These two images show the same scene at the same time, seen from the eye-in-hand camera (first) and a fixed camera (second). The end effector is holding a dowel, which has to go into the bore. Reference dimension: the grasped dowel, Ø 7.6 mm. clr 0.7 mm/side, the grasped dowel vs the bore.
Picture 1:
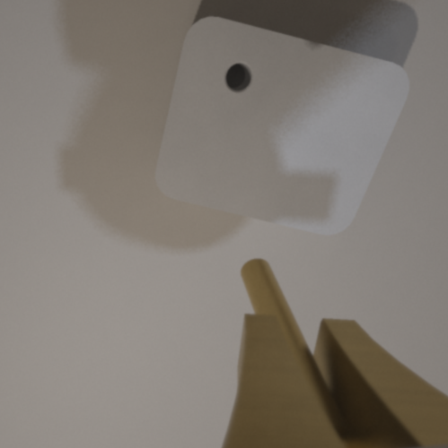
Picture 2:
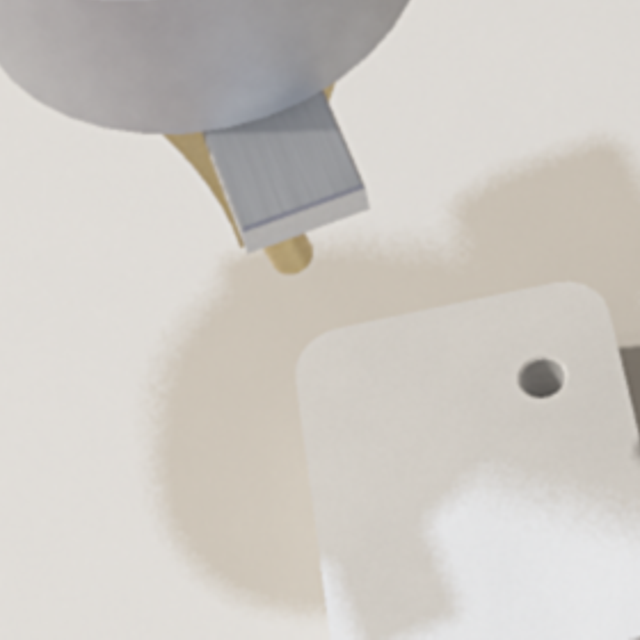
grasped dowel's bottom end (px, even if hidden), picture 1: [254, 268]
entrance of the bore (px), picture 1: [238, 77]
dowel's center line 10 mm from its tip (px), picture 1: [264, 292]
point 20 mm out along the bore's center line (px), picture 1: [244, 78]
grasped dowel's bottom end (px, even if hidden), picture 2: [293, 257]
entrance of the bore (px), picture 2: [542, 377]
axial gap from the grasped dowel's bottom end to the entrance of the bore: 70.4 mm
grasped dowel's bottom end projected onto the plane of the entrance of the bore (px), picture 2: [343, 465]
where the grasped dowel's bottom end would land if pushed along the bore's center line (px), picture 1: [232, 195]
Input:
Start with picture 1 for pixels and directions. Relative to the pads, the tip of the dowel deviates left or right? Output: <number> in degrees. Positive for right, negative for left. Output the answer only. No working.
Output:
-7
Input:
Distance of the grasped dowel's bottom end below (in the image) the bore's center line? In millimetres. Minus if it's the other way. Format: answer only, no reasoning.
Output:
42.6
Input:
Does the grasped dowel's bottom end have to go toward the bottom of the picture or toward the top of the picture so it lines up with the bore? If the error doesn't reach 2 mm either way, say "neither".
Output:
up
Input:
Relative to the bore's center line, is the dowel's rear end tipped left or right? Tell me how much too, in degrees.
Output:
7° right
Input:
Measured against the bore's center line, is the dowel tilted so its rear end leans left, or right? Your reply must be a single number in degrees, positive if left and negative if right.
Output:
-7
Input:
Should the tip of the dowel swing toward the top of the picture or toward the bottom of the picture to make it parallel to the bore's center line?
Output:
down
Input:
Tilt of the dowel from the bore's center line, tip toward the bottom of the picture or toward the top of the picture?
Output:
up
